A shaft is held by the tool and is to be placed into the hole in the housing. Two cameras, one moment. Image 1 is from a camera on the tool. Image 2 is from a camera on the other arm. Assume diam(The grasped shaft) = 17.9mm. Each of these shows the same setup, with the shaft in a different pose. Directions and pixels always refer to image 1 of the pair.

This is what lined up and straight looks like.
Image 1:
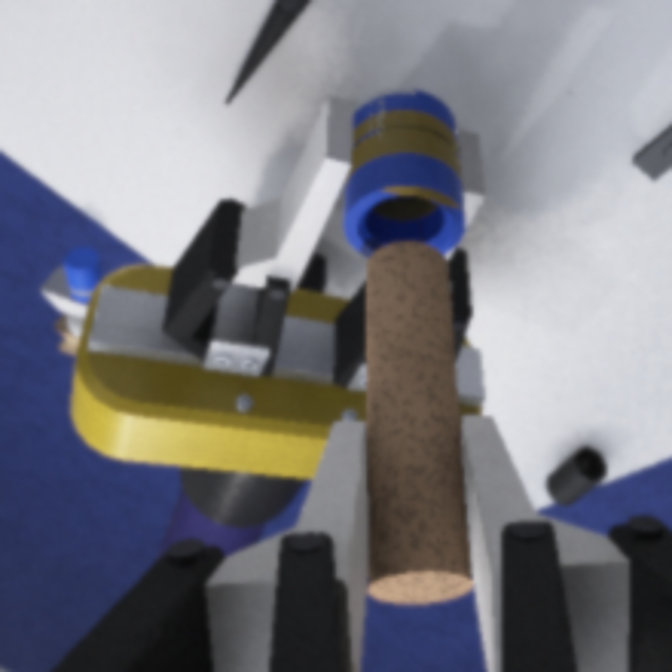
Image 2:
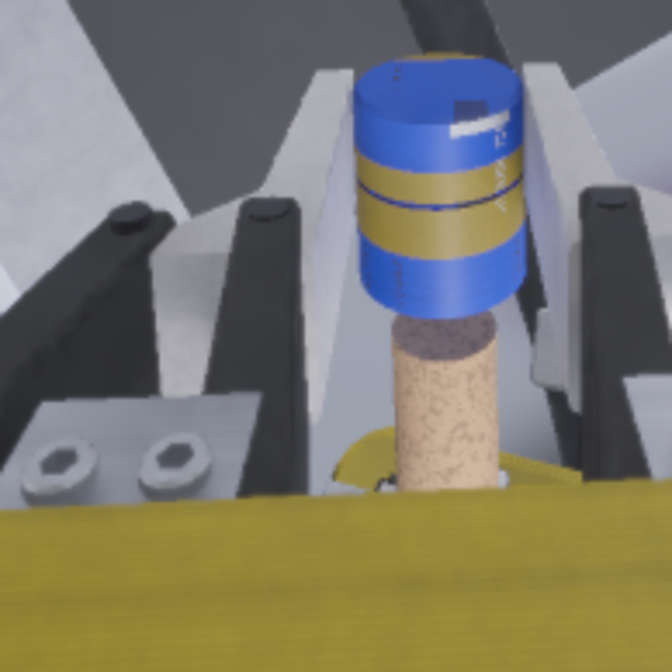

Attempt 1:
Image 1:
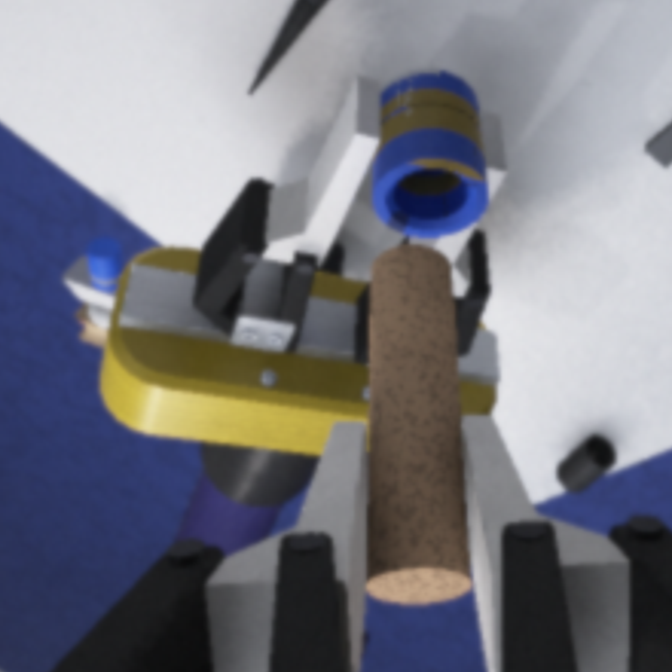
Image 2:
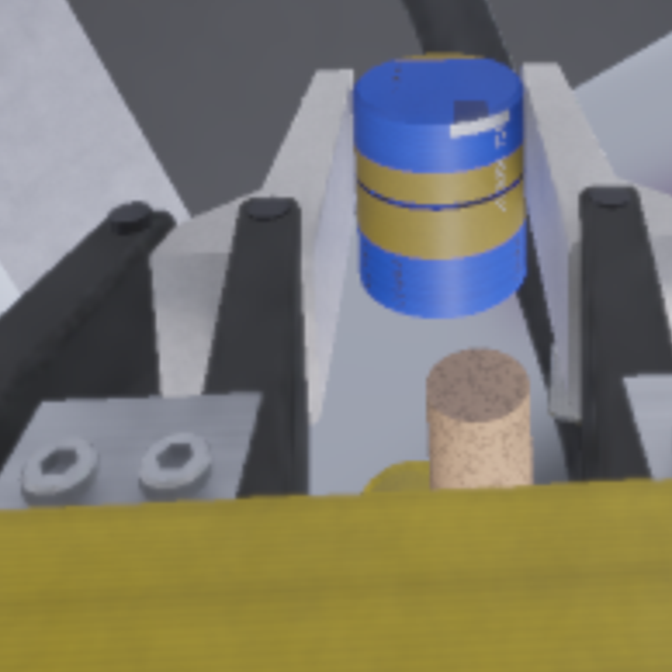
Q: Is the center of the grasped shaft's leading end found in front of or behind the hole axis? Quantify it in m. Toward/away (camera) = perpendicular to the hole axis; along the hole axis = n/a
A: in front, 0.002 m
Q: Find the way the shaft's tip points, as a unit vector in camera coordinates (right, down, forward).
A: [-0.04, -0.79, 0.62]
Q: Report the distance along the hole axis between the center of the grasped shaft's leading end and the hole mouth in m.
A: 0.022 m

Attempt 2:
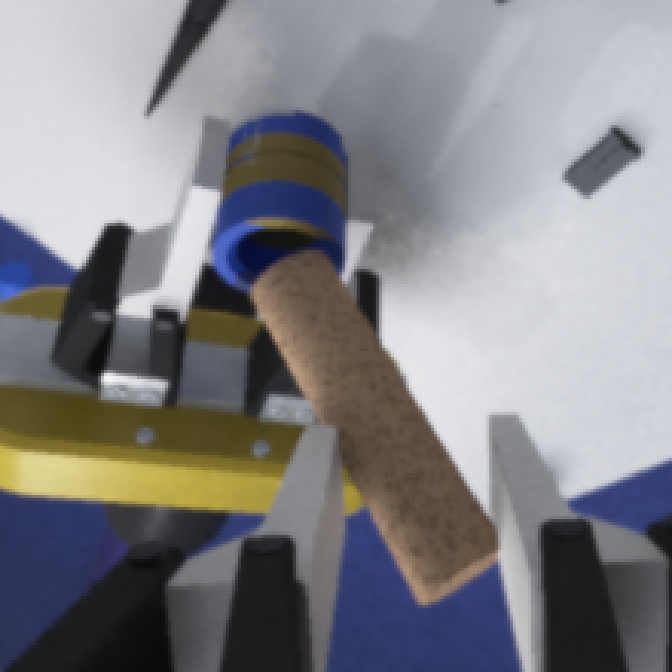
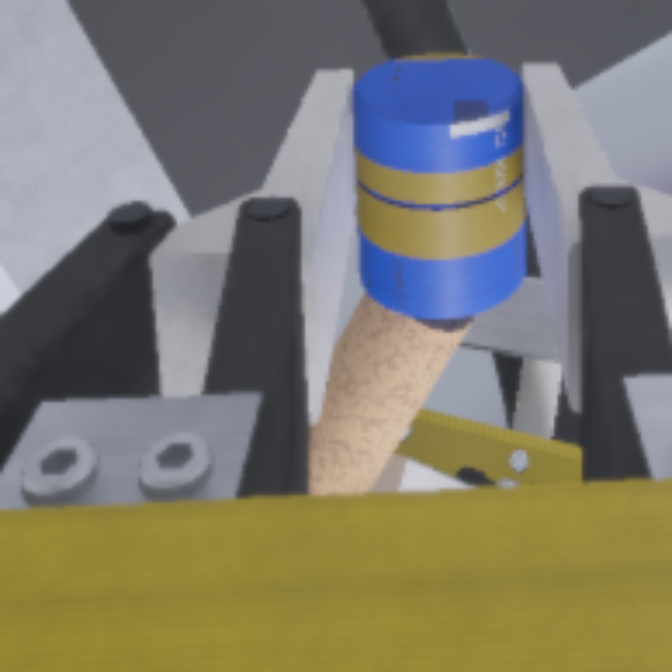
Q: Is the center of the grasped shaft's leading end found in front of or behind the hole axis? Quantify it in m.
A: 0.000 m
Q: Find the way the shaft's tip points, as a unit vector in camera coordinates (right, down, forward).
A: [-0.51, -0.76, 0.41]
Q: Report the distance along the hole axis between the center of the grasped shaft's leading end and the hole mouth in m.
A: 0.004 m

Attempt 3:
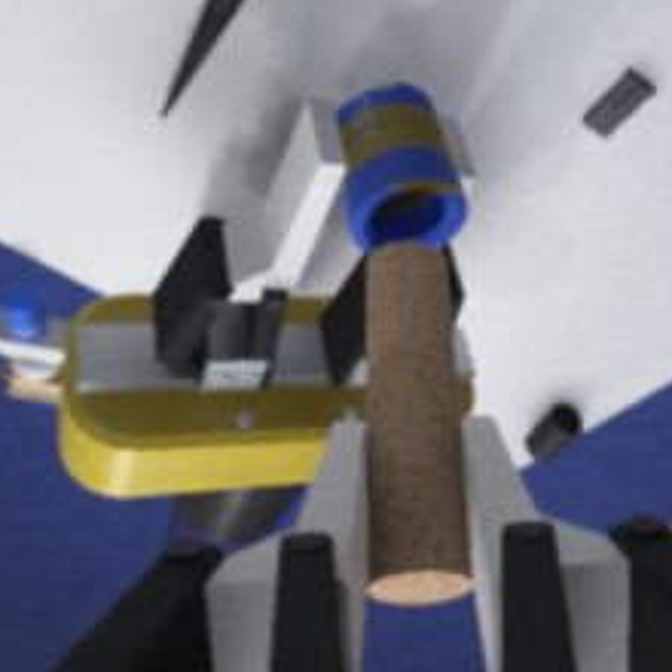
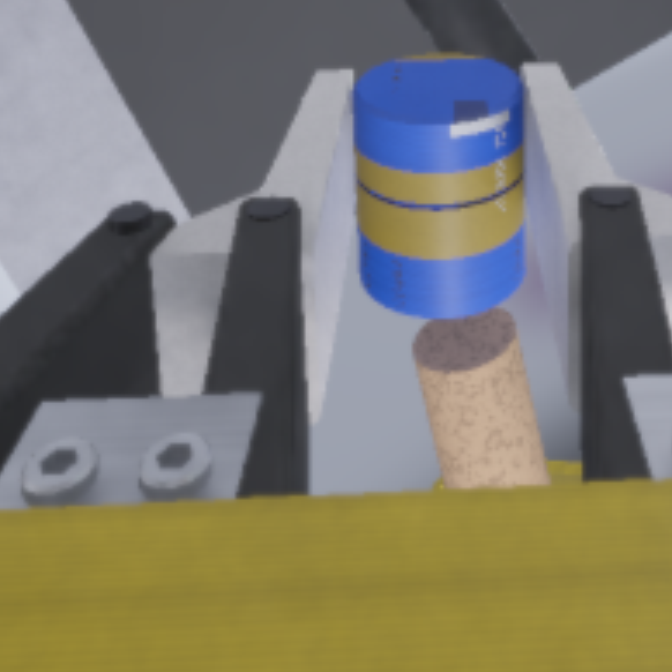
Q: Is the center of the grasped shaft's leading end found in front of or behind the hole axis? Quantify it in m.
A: in front, 0.001 m
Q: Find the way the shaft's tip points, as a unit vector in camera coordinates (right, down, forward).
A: [-0.05, -0.80, 0.59]
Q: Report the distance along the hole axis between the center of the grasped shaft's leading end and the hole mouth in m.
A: 0.012 m

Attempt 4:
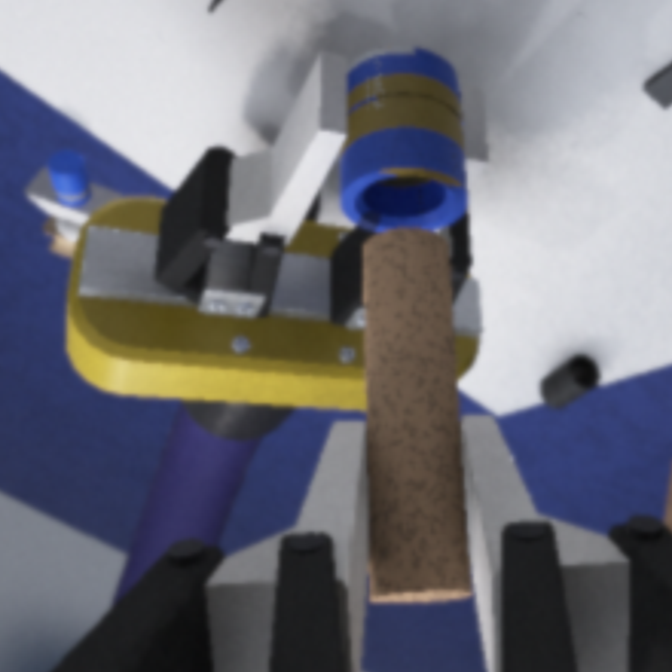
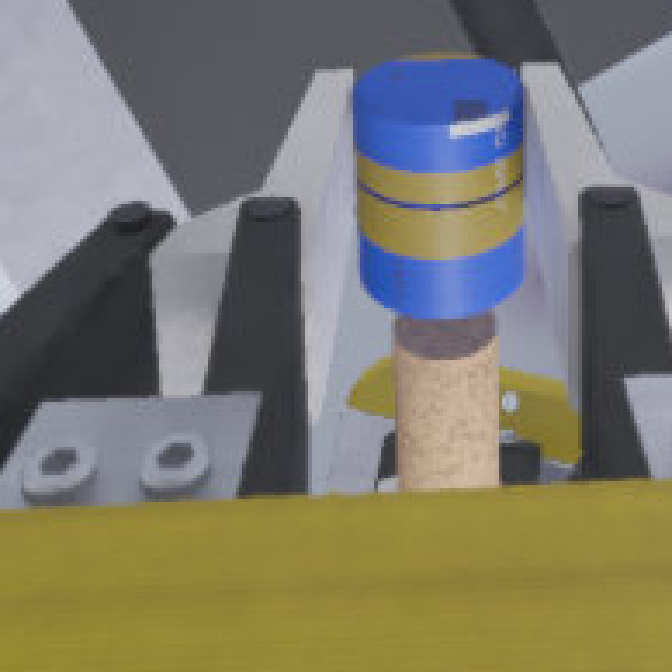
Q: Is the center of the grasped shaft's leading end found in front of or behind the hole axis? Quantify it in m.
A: 0.000 m
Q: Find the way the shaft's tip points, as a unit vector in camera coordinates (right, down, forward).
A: [-0.05, -0.90, 0.44]
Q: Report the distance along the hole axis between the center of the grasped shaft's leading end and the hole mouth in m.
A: 0.011 m
